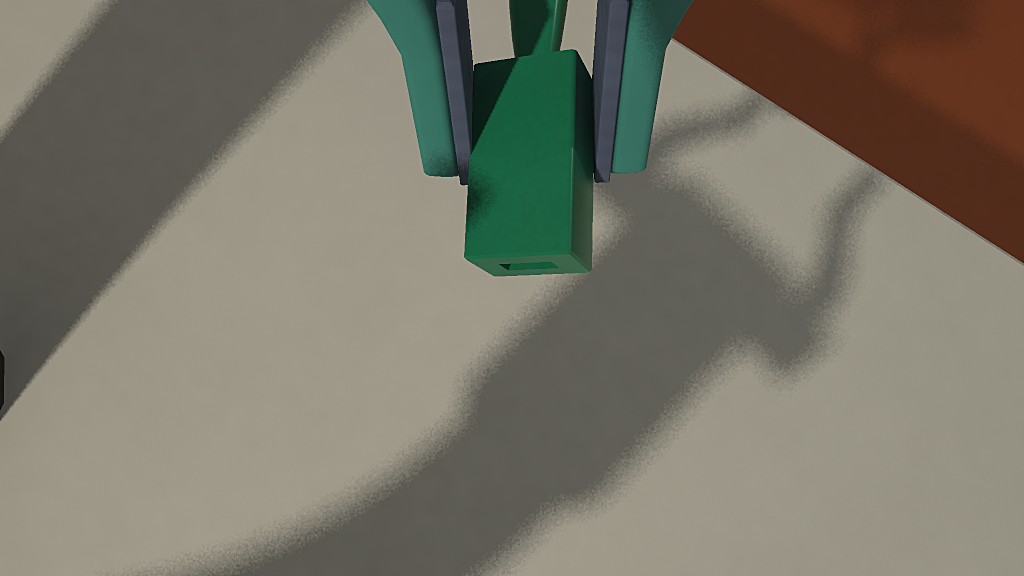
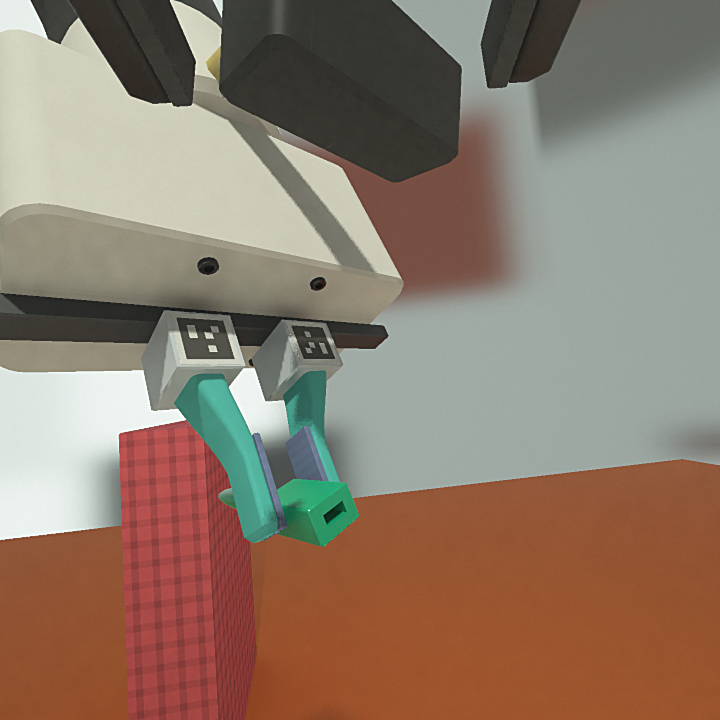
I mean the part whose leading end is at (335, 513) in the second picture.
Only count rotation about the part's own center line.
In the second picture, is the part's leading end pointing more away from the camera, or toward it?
Toward

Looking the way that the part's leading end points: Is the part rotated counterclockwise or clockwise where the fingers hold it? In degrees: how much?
Clockwise, 18.2 degrees
